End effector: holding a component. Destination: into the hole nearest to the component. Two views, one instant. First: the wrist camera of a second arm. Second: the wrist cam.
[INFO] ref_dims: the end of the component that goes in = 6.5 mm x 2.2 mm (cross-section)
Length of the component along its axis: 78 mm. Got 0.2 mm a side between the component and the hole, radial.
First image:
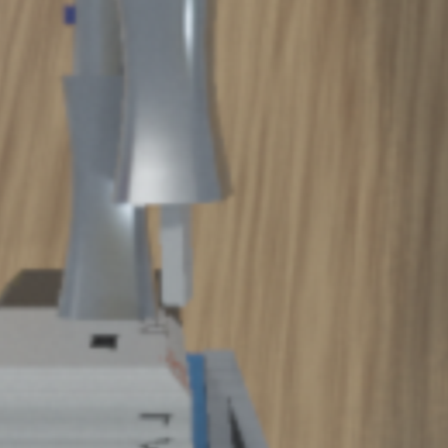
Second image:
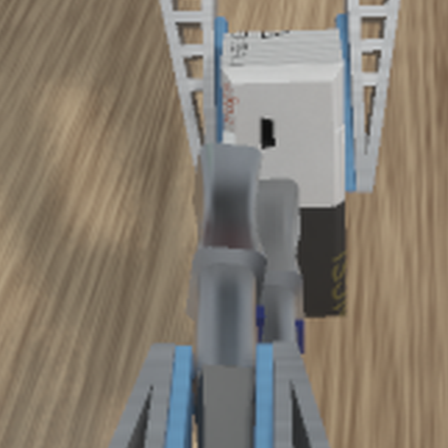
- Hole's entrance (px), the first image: (104, 341)
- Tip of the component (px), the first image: (178, 301)
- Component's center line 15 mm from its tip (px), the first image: (173, 145)
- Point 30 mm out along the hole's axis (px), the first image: (106, 33)
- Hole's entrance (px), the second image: (267, 133)
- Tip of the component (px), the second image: (227, 144)
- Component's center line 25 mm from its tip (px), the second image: (226, 239)
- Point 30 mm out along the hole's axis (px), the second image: (267, 239)
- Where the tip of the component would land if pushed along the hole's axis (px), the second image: (228, 133)
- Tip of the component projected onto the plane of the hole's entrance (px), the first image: (178, 341)
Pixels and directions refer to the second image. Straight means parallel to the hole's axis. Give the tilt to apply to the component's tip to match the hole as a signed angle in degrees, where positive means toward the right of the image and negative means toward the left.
+2°
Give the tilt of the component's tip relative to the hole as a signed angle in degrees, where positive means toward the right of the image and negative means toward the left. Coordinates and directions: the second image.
-2°
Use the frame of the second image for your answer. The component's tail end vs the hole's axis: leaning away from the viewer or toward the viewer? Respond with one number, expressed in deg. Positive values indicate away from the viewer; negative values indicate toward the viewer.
3
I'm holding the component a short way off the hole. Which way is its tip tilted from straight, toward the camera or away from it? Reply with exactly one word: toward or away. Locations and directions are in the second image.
toward
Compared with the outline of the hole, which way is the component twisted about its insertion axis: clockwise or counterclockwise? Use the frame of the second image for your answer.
It's twisted clockwise.
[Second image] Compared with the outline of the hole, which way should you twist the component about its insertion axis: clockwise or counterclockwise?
Twist it counterclockwise.
